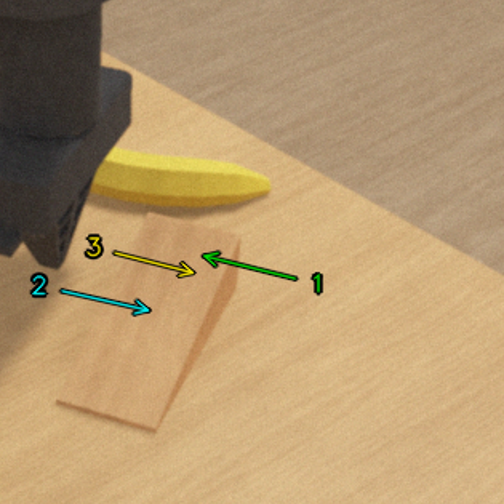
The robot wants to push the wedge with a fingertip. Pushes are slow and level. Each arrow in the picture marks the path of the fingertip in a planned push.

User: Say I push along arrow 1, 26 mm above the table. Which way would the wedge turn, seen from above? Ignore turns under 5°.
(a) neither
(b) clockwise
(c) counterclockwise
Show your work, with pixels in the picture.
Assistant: The push goes from (295, 278) to (204, 256).
In the picture, it goes mostly left.
The center of mass is at (163, 305). Projected to the push's height, it's at (164, 281).
The push's line passes above the center of mass.
Pushing left, above the center of mass, turns it counterclockwise.
Answer: c
